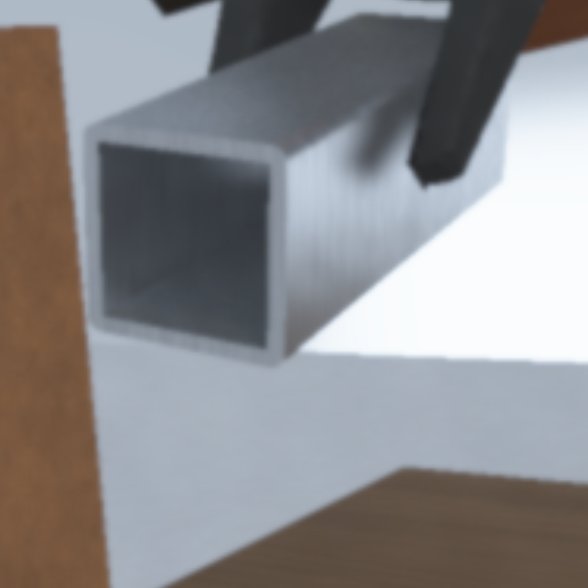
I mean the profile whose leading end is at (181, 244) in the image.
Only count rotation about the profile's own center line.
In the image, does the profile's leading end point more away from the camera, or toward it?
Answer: Toward
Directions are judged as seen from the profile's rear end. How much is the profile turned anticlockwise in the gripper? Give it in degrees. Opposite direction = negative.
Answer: 19
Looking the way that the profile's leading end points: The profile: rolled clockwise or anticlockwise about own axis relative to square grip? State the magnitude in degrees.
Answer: 19 deg anticlockwise
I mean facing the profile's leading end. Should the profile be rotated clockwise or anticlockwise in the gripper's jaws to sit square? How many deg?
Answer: 19 deg anticlockwise
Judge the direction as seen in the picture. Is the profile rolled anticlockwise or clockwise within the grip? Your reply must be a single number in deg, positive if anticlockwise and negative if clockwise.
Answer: -19
